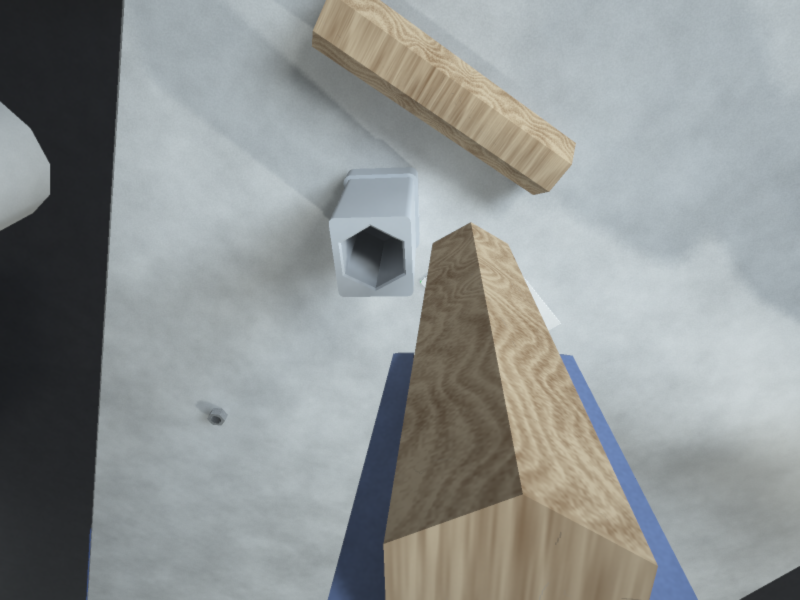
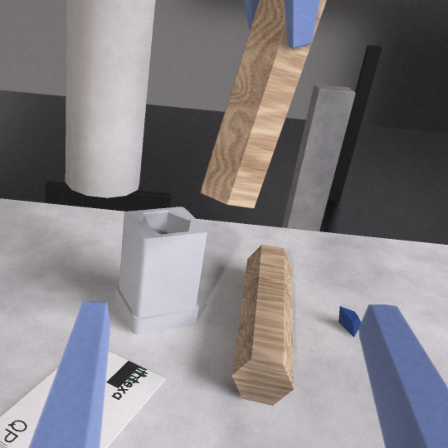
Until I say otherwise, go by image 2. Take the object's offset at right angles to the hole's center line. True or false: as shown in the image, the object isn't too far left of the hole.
True

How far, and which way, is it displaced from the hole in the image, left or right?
33 mm right

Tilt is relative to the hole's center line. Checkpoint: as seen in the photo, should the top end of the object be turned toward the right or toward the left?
left

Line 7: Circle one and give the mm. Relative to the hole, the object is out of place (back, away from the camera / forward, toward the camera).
Forward, toward the camera, 30 mm

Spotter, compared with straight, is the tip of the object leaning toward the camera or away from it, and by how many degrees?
Toward the camera, 8°
